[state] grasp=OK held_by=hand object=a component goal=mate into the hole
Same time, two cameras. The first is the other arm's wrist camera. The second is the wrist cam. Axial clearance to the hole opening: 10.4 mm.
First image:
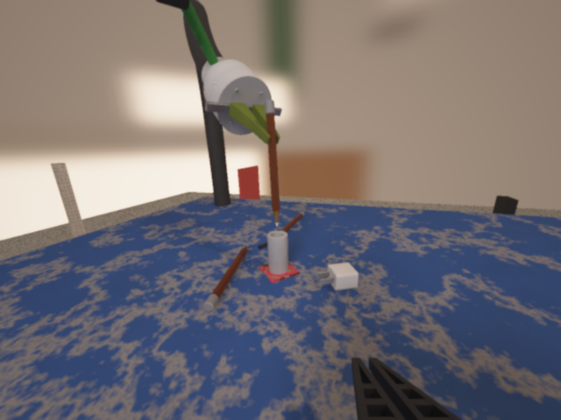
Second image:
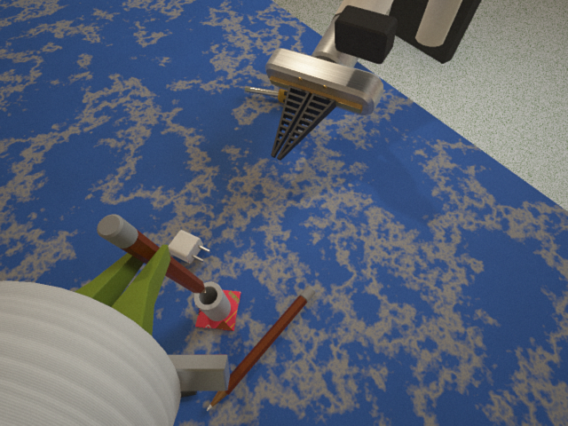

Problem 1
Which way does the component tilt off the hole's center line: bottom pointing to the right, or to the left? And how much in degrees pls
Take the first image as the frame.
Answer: right, 1 degree
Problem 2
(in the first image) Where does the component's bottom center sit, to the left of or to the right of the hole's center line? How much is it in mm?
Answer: right, 0.1 mm
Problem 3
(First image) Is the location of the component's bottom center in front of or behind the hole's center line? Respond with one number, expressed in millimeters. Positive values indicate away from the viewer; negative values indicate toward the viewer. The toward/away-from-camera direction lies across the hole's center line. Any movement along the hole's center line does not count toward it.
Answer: -0.1
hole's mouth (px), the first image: (277, 234)
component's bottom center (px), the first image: (277, 226)
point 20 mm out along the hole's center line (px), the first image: (276, 219)
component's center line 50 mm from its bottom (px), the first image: (274, 186)
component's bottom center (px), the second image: (205, 292)
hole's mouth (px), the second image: (208, 295)
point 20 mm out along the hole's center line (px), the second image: (202, 289)
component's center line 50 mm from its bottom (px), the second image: (186, 278)
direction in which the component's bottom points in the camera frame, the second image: [0.03, 0.44, 0.90]
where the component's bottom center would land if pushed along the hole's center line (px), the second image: (208, 295)
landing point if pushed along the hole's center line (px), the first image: (277, 234)
